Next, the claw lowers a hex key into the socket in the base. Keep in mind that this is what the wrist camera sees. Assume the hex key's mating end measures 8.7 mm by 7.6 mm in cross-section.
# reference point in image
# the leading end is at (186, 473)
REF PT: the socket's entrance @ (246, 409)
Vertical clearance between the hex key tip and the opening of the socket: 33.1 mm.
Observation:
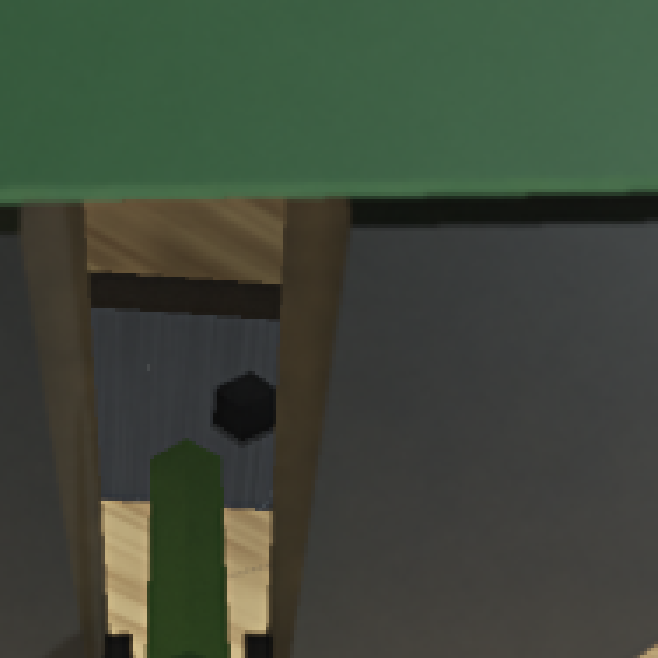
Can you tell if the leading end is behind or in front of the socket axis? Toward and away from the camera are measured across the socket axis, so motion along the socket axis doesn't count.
in front

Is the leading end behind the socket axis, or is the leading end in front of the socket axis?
in front

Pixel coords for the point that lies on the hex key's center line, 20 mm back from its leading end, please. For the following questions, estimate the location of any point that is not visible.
(187, 570)

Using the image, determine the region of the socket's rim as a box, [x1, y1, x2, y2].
[213, 376, 278, 441]

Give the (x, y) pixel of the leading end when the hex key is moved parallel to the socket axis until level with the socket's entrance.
(189, 346)
